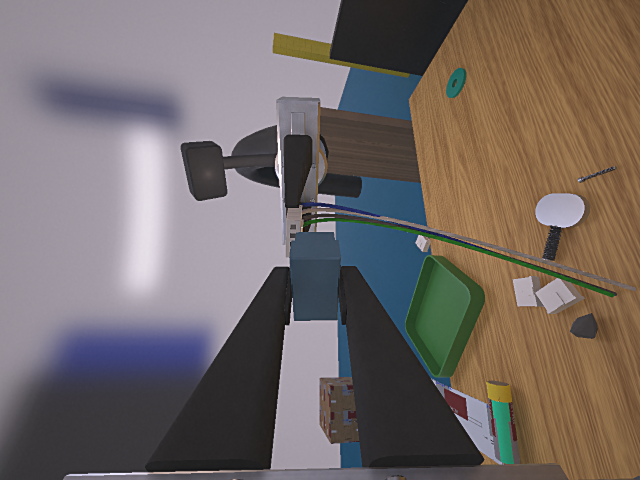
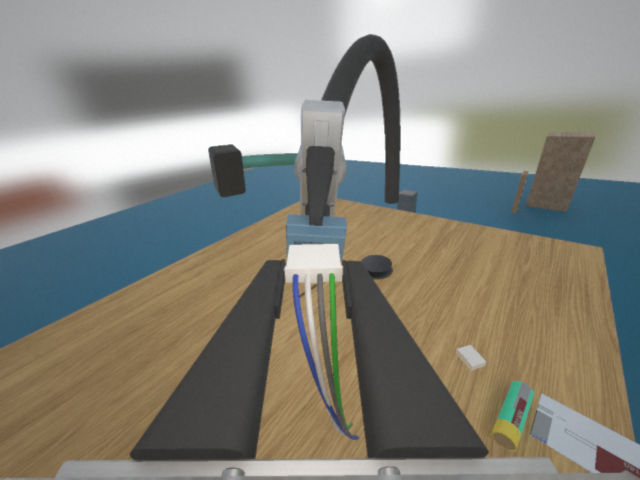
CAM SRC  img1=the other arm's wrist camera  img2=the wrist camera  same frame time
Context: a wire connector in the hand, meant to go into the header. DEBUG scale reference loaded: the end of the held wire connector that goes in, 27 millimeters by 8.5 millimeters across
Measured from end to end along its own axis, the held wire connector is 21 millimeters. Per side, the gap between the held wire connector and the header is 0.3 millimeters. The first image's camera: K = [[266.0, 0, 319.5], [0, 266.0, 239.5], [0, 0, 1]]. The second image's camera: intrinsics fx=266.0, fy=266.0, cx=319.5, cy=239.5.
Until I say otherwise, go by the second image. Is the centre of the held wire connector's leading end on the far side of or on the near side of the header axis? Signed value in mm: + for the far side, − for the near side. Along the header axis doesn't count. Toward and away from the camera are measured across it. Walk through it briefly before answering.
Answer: The second image: leading end at (314, 250), header at (315, 247)
The first image: leading end at (292, 240), header at (315, 261)
Let g be the gap along the axis, d the offset away from the second image's camera, and s the offset to the right in the second image
s ≈ -0.5 mm
In the second image it looks 1.4 mm out along the axis: 0.59 g + 0.81 d = 1.4
In the first image it looks -13.6 mm across the axis (right is positive): 1.0 d + 0.02 s = -13.6
Solving: g = 21.0 mm, d = -13.6 mm
Answer: -13.6
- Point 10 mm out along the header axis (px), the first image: (315, 250)
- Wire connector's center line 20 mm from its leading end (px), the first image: (294, 224)
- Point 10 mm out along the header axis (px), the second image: (314, 257)
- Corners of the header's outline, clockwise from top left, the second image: (294, 241), (336, 243), (335, 254), (294, 252)
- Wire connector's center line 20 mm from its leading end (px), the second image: (313, 274)
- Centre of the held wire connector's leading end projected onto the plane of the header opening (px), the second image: (315, 230)
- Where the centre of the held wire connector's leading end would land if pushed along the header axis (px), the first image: (290, 261)
